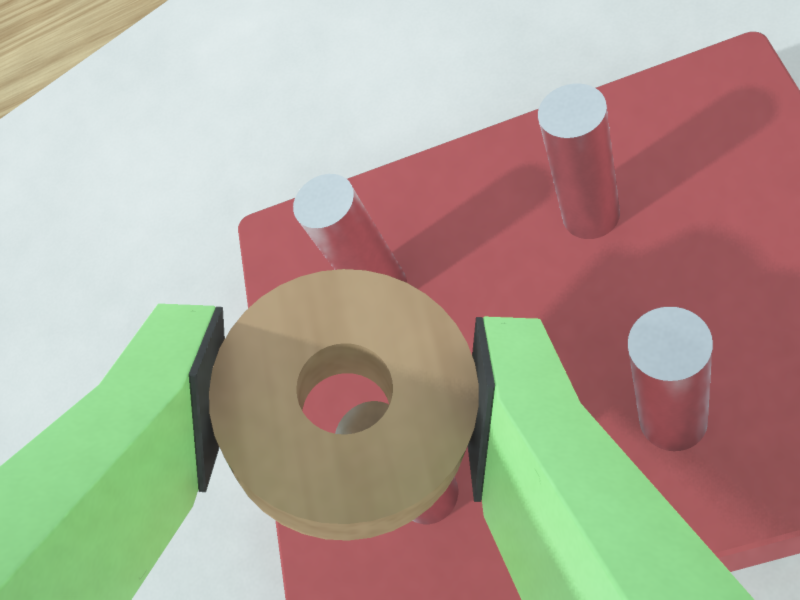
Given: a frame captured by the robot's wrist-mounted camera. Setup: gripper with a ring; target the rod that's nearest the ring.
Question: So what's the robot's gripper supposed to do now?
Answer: Swing the ring's tail end 19° to the left, pivoting on its leading end. Then guide it straight on.
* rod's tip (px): (369, 437)
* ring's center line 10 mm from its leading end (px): (345, 392)
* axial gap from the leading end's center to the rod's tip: 11.0 mm
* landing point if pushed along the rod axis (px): (369, 436)
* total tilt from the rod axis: 19°
